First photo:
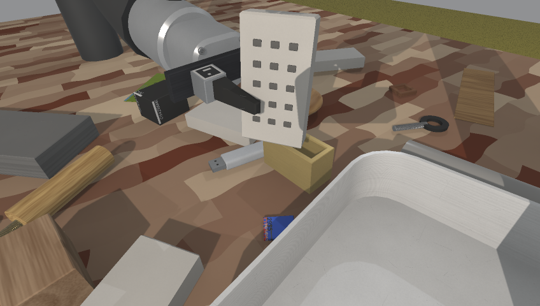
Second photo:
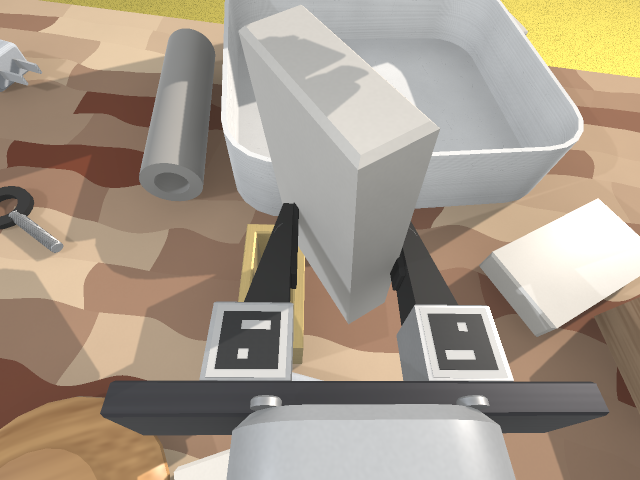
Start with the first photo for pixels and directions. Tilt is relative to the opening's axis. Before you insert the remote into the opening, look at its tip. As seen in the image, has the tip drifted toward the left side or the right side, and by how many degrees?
The left side, 4 degrees
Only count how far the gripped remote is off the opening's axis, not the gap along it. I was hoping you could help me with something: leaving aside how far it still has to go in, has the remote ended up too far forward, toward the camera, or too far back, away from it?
forward
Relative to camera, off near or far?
Near
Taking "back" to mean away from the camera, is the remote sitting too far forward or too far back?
too far forward
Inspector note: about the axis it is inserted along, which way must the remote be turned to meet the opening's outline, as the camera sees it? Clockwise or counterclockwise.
clockwise
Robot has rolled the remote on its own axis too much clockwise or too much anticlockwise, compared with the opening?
anticlockwise
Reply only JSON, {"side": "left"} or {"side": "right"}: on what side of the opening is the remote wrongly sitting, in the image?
{"side": "left"}
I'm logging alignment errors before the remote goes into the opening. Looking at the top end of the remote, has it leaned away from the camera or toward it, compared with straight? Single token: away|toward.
away
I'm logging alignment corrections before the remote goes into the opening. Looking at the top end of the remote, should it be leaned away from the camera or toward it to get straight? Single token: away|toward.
toward
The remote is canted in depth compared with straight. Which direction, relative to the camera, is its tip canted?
Toward the camera
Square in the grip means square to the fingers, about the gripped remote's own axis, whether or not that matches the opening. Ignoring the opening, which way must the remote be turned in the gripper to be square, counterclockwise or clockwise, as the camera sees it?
It must be turned clockwise in the gripper.
